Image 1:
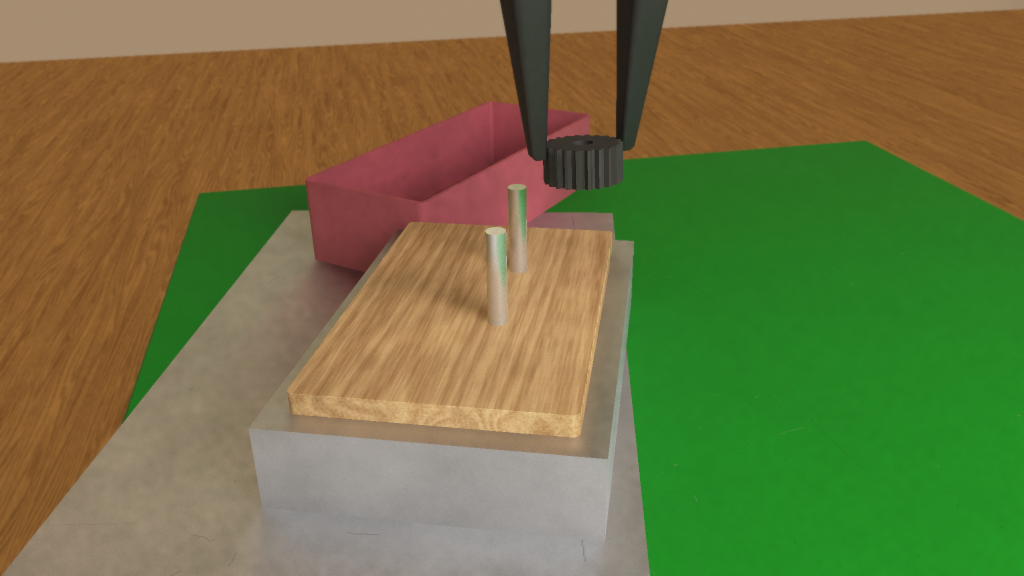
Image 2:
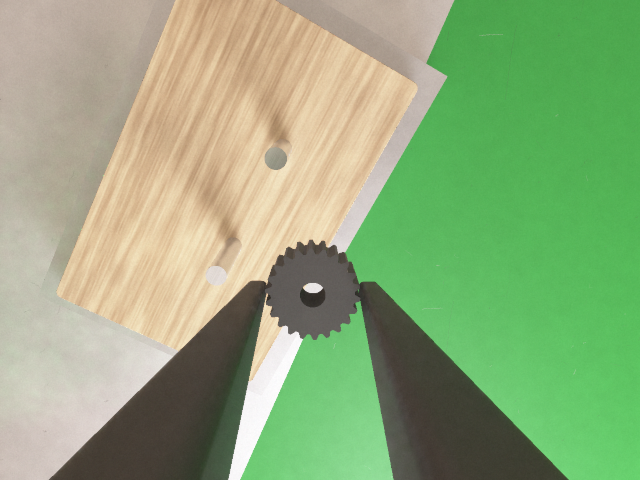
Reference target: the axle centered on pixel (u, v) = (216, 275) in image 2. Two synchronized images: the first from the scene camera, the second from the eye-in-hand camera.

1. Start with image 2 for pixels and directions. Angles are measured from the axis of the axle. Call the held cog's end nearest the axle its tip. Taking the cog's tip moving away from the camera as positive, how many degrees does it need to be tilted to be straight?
-5°

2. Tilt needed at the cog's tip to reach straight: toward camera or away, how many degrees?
Toward, 5°

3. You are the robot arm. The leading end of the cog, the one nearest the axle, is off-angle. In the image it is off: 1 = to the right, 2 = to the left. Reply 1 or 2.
1

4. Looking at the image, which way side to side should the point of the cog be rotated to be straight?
Left

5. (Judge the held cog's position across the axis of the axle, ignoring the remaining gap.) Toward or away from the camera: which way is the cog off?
Toward the camera

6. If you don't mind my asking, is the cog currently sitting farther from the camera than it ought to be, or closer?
closer

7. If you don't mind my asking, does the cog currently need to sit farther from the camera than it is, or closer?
farther

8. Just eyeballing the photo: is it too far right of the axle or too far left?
It's too far right.

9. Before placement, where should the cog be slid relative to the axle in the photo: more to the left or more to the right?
It should be slid more to the left.

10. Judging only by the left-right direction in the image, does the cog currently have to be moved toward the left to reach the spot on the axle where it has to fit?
Yes
